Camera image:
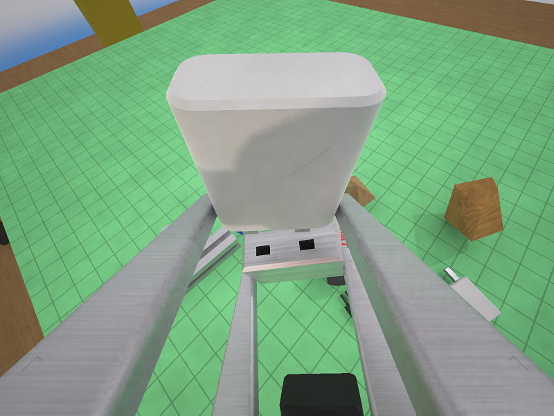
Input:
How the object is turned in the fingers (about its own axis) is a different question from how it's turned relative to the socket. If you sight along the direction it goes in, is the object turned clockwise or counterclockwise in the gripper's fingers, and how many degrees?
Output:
Counterclockwise, 3 degrees
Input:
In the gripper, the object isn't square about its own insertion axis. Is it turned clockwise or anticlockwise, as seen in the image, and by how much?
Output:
anticlockwise, 3°
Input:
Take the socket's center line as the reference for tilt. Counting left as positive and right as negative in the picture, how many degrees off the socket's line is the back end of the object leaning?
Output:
-14°
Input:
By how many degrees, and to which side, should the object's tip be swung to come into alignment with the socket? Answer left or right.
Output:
14 degrees, right
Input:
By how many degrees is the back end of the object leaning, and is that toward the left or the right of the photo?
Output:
14°, toward the right.
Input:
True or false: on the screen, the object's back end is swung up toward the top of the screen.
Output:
True
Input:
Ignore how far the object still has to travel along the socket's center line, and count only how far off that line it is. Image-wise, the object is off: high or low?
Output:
High
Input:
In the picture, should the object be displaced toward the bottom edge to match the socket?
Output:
Yes
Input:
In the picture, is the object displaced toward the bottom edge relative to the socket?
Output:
No
